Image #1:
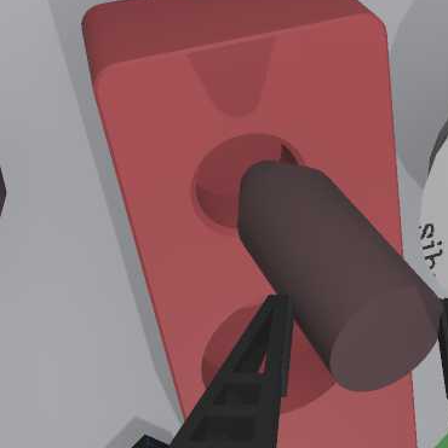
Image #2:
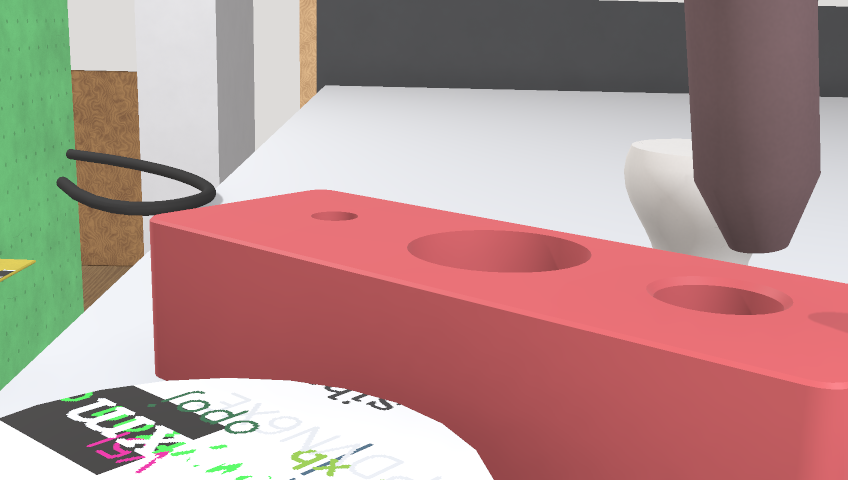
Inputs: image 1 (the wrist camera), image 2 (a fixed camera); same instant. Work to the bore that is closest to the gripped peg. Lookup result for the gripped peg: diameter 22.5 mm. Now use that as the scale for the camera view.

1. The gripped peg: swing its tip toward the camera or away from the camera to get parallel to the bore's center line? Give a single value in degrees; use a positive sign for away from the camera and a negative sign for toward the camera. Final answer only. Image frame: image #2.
-6
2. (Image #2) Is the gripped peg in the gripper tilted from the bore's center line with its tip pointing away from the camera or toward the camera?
Away
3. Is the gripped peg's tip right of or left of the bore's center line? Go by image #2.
Right
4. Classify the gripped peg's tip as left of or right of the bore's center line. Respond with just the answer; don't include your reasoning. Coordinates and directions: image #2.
Right
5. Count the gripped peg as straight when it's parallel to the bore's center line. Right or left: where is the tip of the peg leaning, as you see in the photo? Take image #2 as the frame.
right
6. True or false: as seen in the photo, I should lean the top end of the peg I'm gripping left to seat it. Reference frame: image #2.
False
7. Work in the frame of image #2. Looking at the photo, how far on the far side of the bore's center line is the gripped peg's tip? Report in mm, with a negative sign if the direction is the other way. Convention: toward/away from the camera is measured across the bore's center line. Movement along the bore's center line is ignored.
-4
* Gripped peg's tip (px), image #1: (263, 181)
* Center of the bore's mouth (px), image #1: (250, 187)
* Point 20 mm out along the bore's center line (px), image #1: (271, 230)
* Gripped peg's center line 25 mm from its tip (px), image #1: (312, 243)
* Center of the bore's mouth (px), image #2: (718, 294)
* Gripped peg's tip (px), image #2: (758, 244)
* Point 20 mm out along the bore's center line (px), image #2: (727, 195)
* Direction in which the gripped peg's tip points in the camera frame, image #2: [0.13, 0.95, 0.28]
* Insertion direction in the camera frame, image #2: [-0.02, 0.97, 0.22]
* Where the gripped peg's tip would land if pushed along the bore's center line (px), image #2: (752, 303)
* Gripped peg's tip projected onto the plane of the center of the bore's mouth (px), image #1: (251, 158)
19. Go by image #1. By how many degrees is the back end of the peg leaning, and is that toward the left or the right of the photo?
7°, toward the right.
